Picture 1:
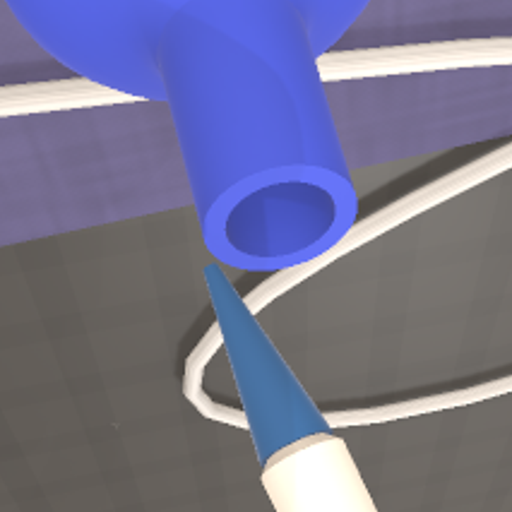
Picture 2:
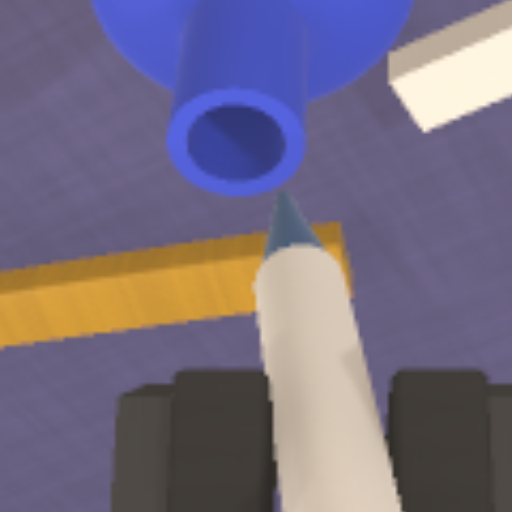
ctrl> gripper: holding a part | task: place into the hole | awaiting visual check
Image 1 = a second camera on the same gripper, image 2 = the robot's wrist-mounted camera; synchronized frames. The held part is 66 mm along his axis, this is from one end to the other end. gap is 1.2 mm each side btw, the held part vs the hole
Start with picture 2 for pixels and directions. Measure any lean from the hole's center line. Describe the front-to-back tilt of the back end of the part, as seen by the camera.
Leaning toward the camera
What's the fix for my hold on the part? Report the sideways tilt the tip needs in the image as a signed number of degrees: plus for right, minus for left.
4.9°
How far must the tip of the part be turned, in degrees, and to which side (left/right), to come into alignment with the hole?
4.9 degrees, right
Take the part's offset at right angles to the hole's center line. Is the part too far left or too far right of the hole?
right
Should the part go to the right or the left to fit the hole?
It should go to the left.
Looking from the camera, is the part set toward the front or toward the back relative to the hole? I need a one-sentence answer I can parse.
It is set toward the back.
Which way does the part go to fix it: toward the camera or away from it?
Toward the camera, 5 mm.
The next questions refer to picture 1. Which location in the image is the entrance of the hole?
[280, 221]
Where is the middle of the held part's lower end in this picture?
[210, 267]
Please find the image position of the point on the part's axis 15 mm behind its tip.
[292, 438]
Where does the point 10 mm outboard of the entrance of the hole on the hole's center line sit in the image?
[311, 330]
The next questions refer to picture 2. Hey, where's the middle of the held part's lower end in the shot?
[282, 197]
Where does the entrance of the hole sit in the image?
[235, 143]
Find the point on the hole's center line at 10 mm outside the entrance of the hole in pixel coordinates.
[229, 218]
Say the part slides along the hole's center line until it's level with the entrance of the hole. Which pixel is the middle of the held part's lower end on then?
[283, 184]
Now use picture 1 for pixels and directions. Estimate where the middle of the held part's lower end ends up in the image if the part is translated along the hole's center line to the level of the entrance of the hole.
[205, 249]
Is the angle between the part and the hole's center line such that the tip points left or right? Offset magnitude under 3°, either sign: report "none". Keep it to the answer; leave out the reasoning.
left
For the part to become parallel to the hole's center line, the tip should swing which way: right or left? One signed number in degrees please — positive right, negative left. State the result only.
10.5
